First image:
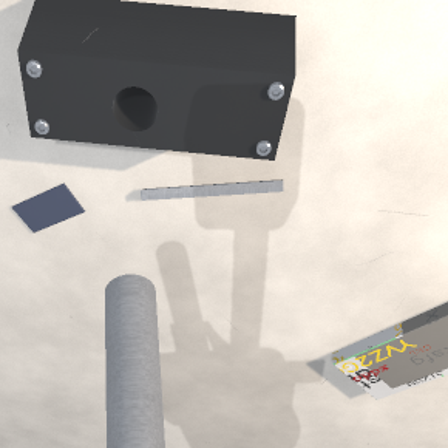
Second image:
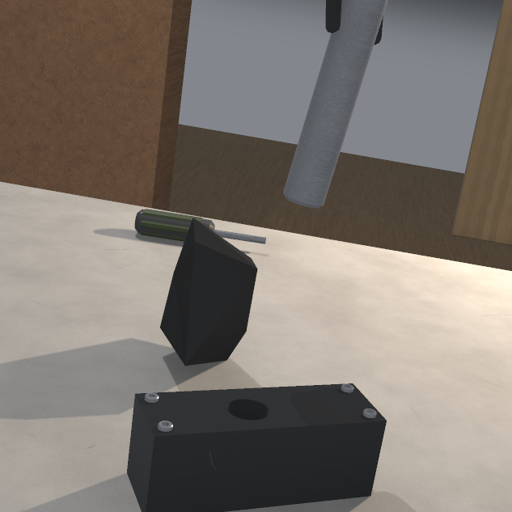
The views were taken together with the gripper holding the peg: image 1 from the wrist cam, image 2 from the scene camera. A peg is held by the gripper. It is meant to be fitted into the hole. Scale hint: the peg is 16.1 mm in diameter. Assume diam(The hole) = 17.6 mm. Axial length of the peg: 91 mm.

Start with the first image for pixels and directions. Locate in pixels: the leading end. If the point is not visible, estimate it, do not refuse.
[130, 289]
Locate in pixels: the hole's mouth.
[135, 109]
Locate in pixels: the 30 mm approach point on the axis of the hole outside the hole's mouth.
[124, 162]
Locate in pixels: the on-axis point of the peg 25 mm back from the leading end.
[132, 353]
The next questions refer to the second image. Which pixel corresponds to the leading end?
[302, 202]
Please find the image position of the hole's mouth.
[248, 409]
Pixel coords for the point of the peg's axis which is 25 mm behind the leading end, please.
[321, 139]
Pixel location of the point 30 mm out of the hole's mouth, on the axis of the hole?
[258, 342]
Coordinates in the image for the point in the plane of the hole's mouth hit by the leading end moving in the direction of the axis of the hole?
[269, 407]
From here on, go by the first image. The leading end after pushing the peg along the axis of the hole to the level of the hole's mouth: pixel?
[159, 111]
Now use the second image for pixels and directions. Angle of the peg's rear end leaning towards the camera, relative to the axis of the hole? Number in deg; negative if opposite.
-4
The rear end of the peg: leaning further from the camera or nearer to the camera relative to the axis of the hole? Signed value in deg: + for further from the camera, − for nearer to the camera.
4
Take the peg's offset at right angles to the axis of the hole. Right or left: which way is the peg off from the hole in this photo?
It's off to the right.
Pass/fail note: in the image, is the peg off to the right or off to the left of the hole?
Off to the right
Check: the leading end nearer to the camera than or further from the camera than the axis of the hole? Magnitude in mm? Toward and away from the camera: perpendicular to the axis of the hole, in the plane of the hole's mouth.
4 mm further
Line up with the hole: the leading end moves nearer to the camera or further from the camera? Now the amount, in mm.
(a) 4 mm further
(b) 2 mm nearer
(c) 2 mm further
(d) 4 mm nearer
d
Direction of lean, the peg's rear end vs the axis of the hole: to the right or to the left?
Right
